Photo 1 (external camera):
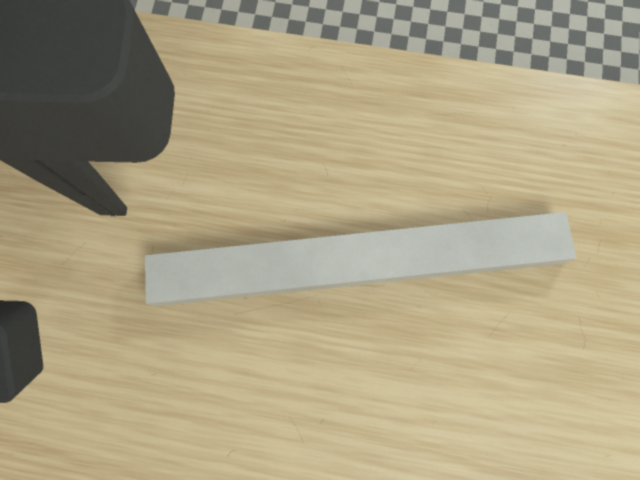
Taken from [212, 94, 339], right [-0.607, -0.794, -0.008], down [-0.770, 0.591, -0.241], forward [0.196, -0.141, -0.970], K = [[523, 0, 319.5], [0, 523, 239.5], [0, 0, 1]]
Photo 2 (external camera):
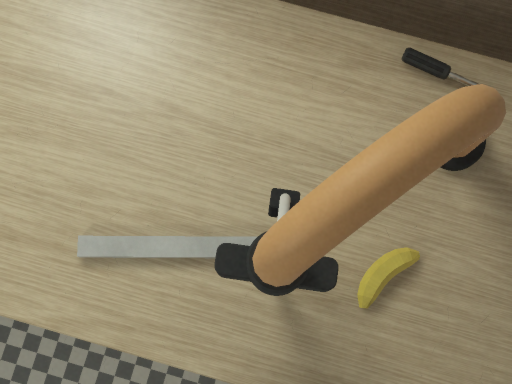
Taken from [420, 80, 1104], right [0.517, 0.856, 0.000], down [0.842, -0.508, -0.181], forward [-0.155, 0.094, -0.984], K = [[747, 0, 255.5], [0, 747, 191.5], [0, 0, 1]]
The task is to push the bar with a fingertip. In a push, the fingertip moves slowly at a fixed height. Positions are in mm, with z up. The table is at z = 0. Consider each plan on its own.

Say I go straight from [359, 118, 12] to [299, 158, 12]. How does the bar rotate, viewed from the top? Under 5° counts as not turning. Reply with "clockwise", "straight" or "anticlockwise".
anticlockwise

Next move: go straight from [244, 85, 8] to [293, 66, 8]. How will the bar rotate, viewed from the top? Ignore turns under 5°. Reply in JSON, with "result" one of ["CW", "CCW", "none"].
{"result": "CW"}

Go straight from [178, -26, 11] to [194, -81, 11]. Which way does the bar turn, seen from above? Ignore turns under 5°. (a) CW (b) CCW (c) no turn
b

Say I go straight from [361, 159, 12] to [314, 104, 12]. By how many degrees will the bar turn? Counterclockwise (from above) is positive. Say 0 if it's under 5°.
0

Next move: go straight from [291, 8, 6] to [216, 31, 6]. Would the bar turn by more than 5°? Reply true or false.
true

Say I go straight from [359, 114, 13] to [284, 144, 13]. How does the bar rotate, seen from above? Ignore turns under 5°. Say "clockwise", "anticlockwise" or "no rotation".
anticlockwise

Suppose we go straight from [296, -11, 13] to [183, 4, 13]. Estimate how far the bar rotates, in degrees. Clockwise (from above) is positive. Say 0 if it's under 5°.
24

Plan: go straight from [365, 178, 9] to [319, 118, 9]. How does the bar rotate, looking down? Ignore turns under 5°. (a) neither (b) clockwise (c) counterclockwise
a

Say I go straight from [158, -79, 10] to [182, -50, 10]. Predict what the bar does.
It slides along with almost no turn.
